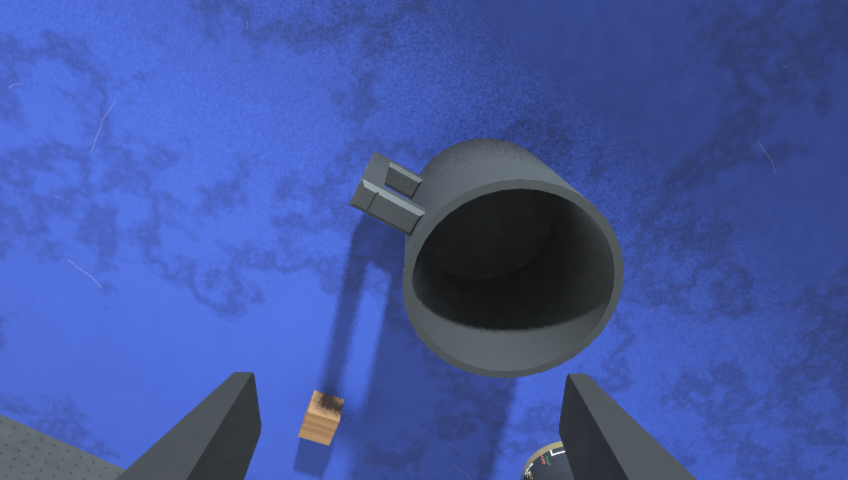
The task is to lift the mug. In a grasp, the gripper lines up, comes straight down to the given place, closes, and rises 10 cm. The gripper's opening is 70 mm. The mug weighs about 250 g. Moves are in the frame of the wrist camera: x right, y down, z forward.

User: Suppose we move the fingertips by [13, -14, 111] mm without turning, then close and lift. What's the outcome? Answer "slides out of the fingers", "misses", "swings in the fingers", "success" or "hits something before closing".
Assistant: success
